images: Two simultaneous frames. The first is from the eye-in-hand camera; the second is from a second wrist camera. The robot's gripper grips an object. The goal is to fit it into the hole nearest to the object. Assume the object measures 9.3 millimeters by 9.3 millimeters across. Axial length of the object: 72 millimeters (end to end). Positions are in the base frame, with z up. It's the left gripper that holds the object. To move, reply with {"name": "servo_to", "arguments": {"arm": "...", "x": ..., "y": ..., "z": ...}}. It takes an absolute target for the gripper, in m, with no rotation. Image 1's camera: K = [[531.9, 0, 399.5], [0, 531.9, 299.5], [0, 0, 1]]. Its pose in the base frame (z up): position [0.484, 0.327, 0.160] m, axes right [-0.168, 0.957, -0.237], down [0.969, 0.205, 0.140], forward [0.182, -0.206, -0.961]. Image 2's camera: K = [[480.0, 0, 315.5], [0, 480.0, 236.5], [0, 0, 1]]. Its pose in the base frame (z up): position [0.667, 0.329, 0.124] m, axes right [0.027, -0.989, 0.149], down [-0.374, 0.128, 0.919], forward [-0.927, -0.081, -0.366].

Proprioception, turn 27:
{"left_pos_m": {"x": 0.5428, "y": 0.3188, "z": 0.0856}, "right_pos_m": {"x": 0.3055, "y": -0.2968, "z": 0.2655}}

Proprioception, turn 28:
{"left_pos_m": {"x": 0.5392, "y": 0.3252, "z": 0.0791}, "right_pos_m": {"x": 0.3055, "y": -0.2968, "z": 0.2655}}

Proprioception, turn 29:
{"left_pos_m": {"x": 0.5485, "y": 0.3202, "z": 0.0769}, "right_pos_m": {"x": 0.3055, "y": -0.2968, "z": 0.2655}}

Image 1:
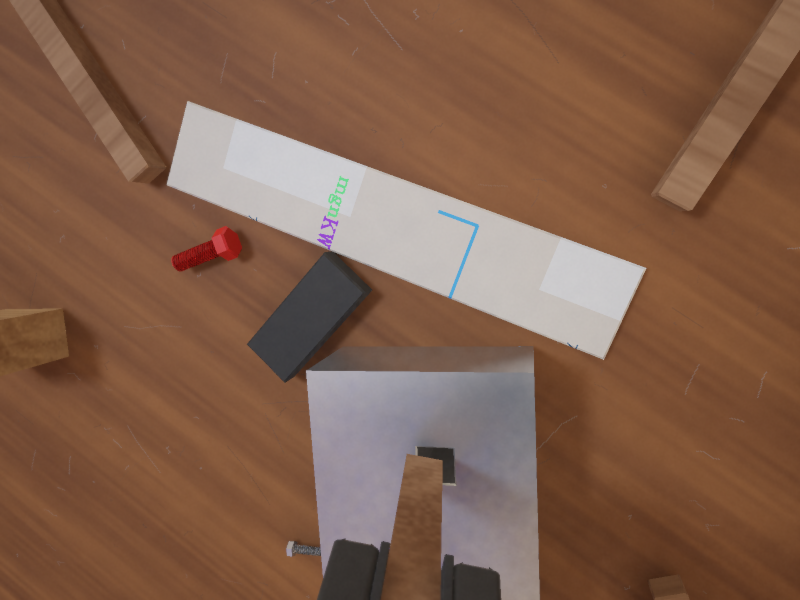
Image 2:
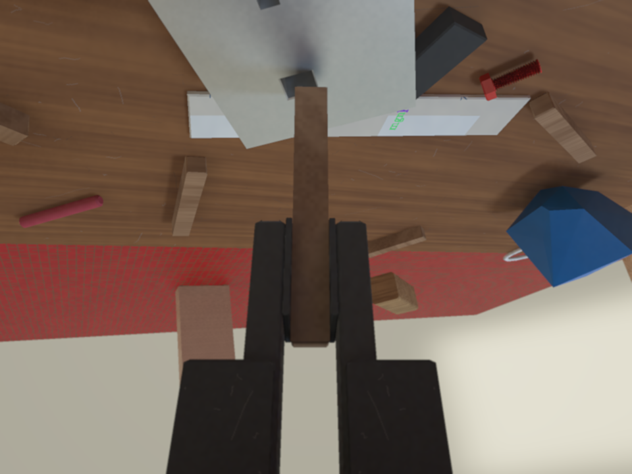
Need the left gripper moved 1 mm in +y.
{"name": "servo_to", "arguments": {"arm": "left", "x": 0.5485, "y": 0.3212, "z": 0.0769}}
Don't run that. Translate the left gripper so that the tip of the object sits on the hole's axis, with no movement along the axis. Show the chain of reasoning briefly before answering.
Now at {"x": 0.5485, "y": 0.3202, "z": 0.0769}
Move by {"x": -0.0007, "y": 0.0028, "z": 0.0000}
x: 0.5485 - 0.0007 = 0.5478
y: 0.3202 + 0.0028 = 0.3230
z: 0.0769 + 0.0000 = 0.0769
Answer: {"name": "servo_to", "arguments": {"arm": "left", "x": 0.5478, "y": 0.3230, "z": 0.0769}}
